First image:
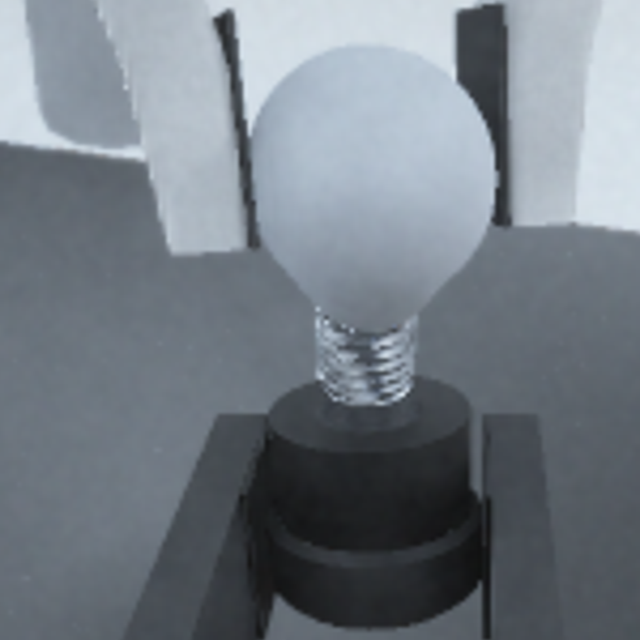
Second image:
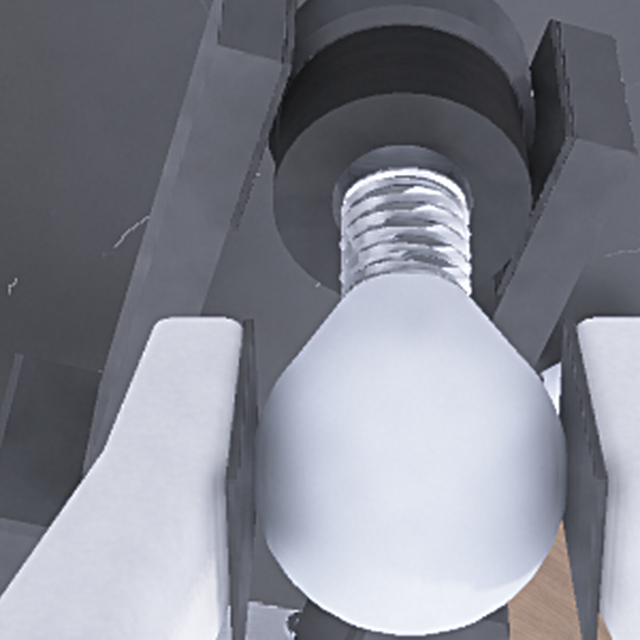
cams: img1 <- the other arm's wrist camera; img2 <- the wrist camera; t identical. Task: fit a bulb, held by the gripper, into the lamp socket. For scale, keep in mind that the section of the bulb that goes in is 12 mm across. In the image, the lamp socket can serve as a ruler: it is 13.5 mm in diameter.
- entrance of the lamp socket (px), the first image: [369, 409]
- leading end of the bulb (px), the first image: [365, 379]
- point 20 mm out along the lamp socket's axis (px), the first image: [360, 248]
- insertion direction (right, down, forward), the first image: [0.01, 0.88, 0.48]
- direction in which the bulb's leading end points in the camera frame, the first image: [-0.09, 0.68, 0.72]
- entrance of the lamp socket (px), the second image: [402, 204]
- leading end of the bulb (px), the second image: [404, 202]
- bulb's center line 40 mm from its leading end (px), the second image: [412, 614]
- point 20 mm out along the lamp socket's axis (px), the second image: [405, 338]
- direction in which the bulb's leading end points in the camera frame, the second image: [0.00, -0.77, 0.64]
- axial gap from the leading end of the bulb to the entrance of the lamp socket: 3.1 mm
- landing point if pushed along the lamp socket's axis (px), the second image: [403, 183]
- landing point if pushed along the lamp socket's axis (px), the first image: [366, 402]
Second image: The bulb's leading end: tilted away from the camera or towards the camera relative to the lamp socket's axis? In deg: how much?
towards, 19°
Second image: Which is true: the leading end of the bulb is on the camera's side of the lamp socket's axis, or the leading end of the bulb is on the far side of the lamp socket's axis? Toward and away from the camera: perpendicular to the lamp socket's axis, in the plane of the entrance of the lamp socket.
camera's side
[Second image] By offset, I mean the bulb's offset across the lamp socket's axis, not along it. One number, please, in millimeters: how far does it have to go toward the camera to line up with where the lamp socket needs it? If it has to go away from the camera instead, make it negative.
-2.4 mm
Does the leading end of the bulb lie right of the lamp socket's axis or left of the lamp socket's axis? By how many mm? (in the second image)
right, 0.2 mm
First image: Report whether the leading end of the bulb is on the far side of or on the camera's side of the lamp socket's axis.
far side
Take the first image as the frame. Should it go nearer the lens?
Yes
